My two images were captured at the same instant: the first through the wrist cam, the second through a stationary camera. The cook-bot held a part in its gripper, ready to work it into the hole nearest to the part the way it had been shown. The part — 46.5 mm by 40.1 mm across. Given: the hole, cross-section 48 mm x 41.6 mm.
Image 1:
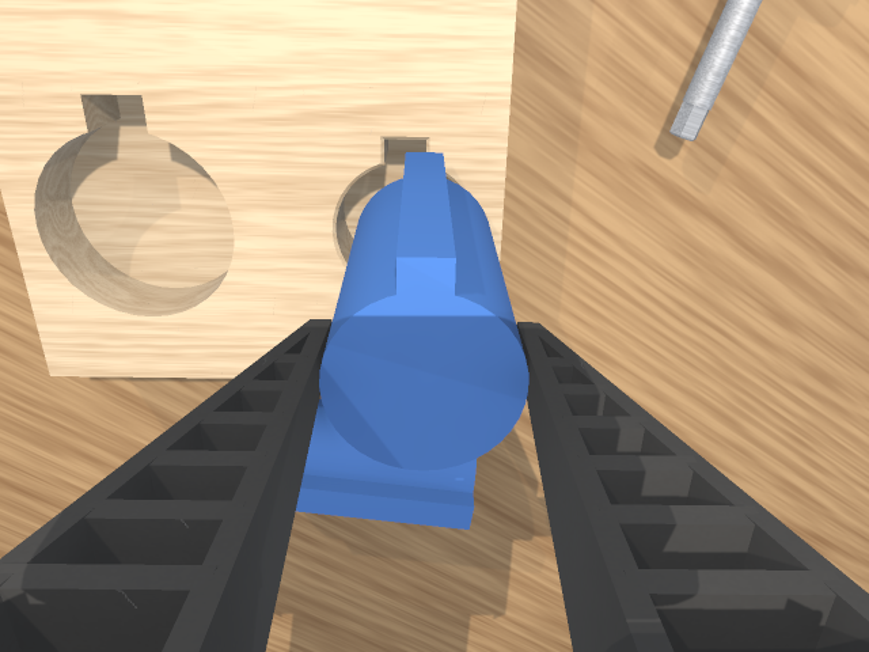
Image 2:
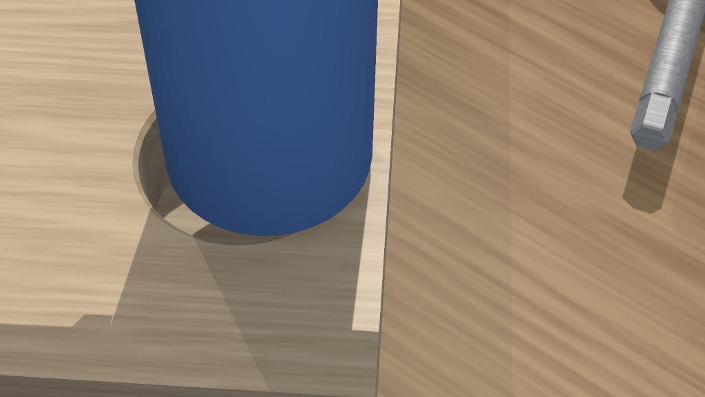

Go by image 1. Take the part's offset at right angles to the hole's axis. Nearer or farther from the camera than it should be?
farther
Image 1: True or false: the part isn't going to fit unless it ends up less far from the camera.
True
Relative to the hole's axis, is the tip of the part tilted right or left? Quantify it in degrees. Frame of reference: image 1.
Left, 1 deg
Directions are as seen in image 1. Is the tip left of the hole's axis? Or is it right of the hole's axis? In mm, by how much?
Right, 5.5 mm
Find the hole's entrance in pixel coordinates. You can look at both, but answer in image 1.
[405, 232]
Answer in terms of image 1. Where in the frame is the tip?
[423, 242]
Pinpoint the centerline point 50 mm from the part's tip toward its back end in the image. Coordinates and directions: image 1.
[423, 316]
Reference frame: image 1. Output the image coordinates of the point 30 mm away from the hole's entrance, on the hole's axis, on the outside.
[401, 270]
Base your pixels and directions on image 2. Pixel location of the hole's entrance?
[243, 153]
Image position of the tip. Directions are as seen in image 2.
[269, 150]
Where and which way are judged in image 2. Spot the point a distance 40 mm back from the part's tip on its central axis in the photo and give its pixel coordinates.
[258, 2]
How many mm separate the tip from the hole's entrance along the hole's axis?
3.6 mm
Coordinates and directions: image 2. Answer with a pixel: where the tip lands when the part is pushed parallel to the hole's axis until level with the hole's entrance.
[270, 161]
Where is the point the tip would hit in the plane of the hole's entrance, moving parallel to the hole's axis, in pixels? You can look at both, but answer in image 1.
[423, 238]
